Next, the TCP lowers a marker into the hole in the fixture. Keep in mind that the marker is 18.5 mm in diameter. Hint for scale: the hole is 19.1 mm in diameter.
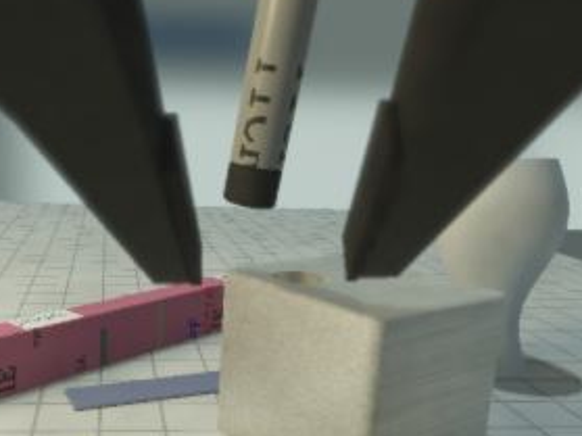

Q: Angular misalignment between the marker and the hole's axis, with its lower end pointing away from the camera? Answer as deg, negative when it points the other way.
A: 2.6
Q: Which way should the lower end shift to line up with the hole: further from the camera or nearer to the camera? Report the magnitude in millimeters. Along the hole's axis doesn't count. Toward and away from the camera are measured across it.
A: Unclear from this view: somewhere between 9 mm nearer and 5 mm further. I'd look again from closer, or from another side.
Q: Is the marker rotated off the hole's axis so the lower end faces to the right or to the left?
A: left
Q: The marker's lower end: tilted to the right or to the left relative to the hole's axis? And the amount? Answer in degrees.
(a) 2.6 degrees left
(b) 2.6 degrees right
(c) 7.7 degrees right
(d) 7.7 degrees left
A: d
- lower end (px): (248, 203)
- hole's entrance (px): (299, 277)
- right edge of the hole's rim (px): (328, 279)
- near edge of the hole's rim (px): (300, 283)
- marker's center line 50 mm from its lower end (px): (278, 52)
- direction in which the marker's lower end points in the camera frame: [-0.16, 0.94, 0.29]
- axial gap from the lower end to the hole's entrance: 24 mm
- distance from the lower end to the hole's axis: 20 mm
